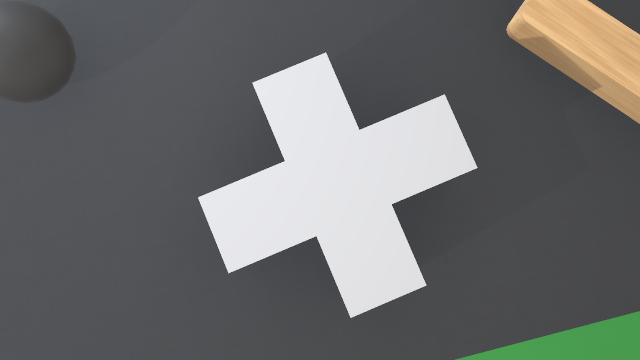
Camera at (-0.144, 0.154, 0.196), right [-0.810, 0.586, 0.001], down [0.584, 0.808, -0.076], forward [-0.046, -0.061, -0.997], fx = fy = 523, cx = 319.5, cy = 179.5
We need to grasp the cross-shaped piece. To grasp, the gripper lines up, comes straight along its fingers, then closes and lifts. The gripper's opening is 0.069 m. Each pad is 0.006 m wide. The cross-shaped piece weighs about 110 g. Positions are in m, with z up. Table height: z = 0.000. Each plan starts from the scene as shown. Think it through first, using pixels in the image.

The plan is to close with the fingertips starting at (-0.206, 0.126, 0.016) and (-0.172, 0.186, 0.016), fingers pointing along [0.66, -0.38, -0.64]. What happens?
Open fingertips: (416, 51) and (440, 247)
Their height above the table: 0.016 m
Way in: clear.
The fingers overlap it by 0.015 m from their tips.
Width at the pads: 0.027 m
Once gripped, the pads press on it about 10° from head-on.
Weight: about 110 g
Center of mass: (336, 186)
The pads can hold that.
Answer: It's held firmly, and lifts cleanly.

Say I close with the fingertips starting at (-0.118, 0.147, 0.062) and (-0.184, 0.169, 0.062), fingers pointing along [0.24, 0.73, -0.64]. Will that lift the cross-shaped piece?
Open fingertips: (221, 256) and (477, 174)
Their height above the table: 0.062 m
Way in: clear.
Between the pads: nothing. They close 0.033 m to the side of it.
Answer: No

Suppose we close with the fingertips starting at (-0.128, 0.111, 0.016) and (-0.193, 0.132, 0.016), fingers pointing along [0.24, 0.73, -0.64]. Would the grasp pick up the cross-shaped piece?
Open fingertips: (207, 145) and (396, 86)
Their height above the table: 0.016 m
Way in: clear.
The fingers overlap it by 0.020 m from their tips.
Width at the pads: 0.025 m
Once gripped, the pads press on it head-on.
Weight: about 110 g
Center of mass: (336, 186)
The pads can hold that.
Answer: Yes.

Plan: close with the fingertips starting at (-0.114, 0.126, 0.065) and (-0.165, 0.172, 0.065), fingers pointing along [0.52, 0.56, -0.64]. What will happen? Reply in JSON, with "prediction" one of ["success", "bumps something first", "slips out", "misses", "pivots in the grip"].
Open fingertips: (155, 198) and (429, 230)
Their height above the table: 0.065 m
Way in: clear.
Between the pads: nothing. They close 0.037 m to the side of it.
Answer: {"prediction": "misses"}

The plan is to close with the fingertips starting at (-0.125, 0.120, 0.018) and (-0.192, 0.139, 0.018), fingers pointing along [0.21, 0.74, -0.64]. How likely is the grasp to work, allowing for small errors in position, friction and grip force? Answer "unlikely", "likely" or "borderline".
Open fingertips: (216, 170) and (405, 102)
Their height above the table: 0.018 m
Way in: clear.
The fingers overlap it by 0.026 m from their tips.
Width at the pads: 0.025 m
Once gripped, the pads press on it head-on.
Weight: about 110 g
Center of mass: (336, 186)
The pads can hold that.
Answer: likely

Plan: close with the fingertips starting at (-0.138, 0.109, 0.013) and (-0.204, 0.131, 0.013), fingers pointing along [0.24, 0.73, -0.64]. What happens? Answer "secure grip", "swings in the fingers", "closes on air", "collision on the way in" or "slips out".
Open fingertips: (232, 126) and (417, 69)
Their height above the table: 0.013 m
Way in: clear.
The fingers overlap it by 0.014 m from their tips.
Width at the pads: 0.025 m
Once gripped, the pads press on it head-on.
Weight: about 110 g
Center of mass: (336, 186)
The pads can hold that.
Answer: secure grip
